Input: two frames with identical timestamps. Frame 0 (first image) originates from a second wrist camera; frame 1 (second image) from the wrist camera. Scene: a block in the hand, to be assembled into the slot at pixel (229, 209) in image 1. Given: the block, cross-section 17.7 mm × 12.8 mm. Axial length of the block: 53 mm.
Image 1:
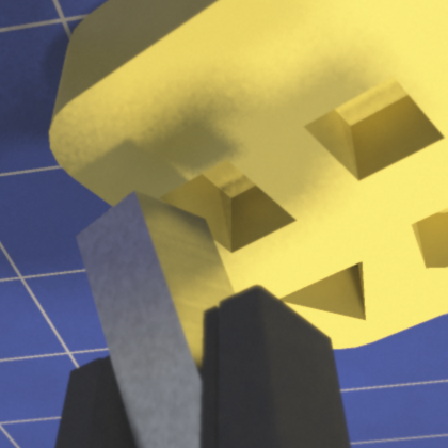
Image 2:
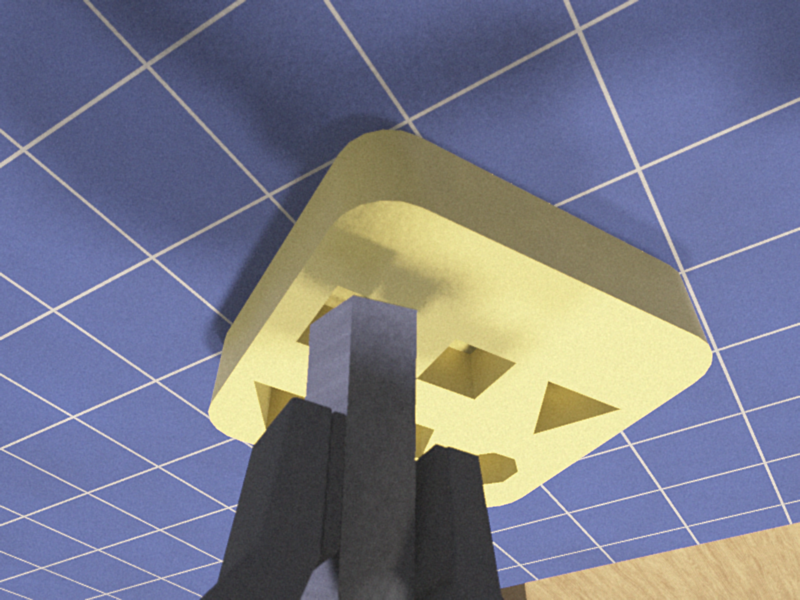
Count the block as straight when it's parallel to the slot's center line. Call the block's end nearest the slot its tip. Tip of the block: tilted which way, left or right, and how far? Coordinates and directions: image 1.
20.1° to the left
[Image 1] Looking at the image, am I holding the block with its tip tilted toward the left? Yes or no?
Yes
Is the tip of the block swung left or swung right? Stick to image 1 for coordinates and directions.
It's swung left.
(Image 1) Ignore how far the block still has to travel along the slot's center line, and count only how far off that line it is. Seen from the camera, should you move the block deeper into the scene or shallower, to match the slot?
Deeper
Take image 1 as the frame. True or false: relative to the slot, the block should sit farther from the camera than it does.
True
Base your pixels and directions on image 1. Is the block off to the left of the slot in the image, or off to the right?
It's off to the left.
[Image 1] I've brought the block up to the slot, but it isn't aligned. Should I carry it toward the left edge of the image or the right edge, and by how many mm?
The right edge, 14.5 mm
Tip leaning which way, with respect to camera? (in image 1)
Toward the camera.
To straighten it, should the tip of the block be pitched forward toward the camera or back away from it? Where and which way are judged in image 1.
The tip should be pitched back away from the camera.
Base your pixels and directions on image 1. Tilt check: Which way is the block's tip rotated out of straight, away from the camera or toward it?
The tip is rotated 7.8° toward the camera.
